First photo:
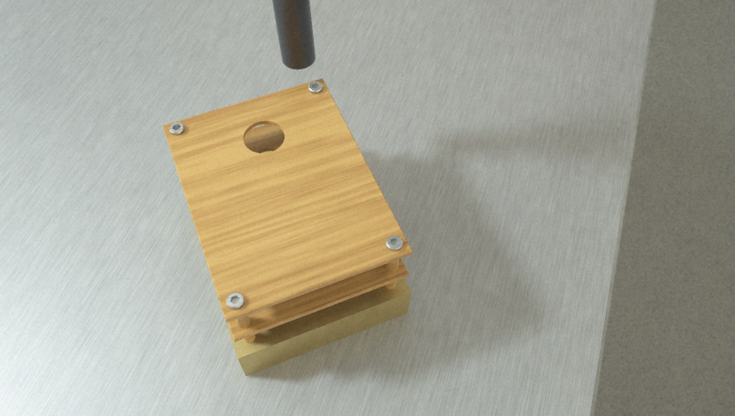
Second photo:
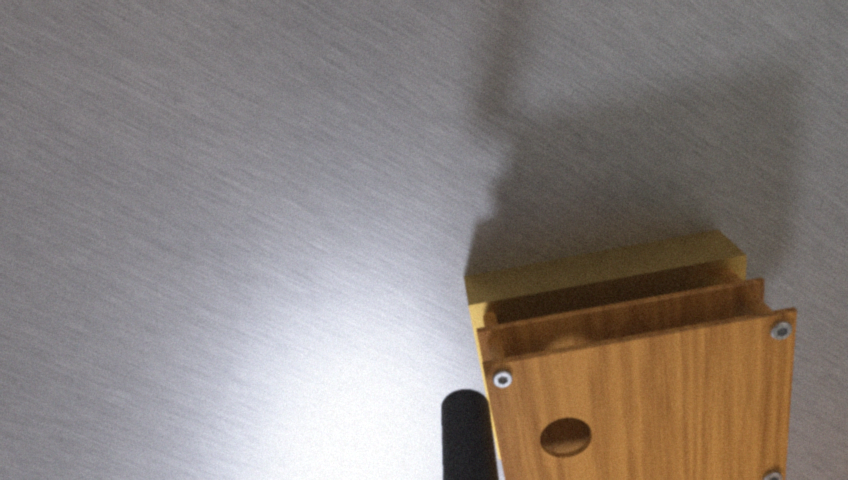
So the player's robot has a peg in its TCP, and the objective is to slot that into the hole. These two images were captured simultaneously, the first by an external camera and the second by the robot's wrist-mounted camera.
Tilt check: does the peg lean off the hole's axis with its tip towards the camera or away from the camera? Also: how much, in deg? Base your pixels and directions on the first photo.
1 deg towards
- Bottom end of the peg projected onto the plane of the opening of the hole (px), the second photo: (463, 390)
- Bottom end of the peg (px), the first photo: (298, 57)
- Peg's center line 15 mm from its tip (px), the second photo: (467, 443)
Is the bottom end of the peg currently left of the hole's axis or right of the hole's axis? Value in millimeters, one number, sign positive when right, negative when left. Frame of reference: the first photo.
20.0
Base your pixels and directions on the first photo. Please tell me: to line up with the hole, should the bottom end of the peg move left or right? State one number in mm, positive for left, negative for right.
20.0
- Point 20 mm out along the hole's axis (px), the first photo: (258, 105)
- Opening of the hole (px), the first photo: (264, 136)
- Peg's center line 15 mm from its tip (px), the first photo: (295, 31)
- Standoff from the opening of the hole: 8.6 mm
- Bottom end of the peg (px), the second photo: (465, 407)
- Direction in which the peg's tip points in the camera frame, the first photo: [0.01, 0.56, 0.83]
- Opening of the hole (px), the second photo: (565, 438)
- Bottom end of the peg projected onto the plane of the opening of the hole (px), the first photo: (300, 71)
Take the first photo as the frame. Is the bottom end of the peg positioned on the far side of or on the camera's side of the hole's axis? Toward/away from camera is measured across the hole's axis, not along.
Far side
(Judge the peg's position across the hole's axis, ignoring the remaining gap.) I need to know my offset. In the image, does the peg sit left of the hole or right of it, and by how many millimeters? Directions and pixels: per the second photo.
Left of it, 29.9 mm
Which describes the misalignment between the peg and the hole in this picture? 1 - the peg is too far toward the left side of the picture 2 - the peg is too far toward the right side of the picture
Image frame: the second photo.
1
